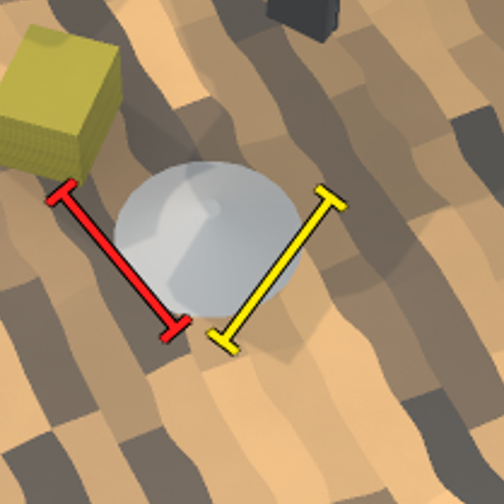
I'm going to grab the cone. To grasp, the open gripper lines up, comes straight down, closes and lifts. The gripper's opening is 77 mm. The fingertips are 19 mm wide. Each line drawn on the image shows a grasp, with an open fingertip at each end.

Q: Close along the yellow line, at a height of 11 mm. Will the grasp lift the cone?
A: No.
